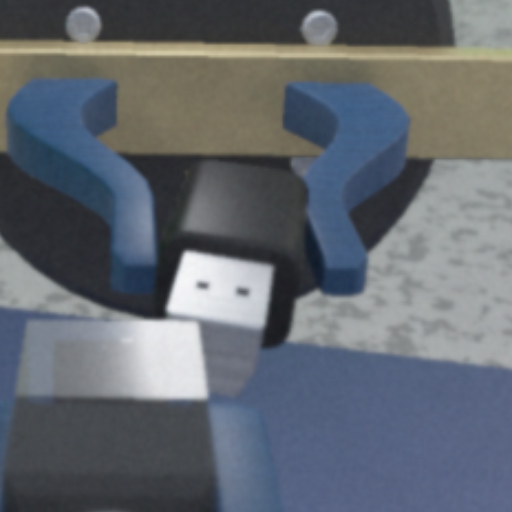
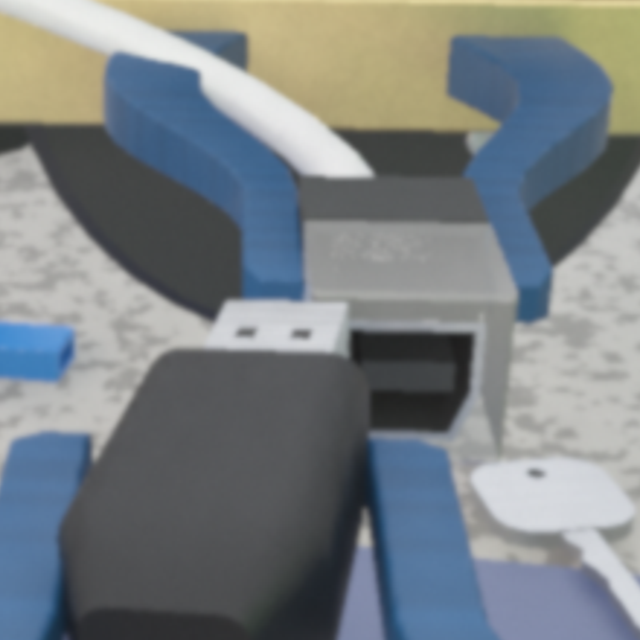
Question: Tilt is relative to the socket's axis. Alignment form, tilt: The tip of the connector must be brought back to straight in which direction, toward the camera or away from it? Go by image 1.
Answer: The tip must be brought back 2° toward the camera.

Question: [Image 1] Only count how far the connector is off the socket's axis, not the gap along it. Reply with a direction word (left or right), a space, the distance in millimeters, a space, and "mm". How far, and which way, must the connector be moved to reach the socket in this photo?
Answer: left 8 mm

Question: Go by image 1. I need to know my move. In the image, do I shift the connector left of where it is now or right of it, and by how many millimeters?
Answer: Left of it, 8 mm

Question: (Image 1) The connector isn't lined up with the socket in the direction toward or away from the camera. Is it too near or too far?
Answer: Too near

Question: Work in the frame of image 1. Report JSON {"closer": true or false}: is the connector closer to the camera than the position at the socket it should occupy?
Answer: {"closer": true}

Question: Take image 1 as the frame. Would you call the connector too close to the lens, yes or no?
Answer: Yes

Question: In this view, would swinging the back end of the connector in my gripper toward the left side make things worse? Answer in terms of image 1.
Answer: No

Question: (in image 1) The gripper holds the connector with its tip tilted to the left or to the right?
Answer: The tip is tilted to the left.
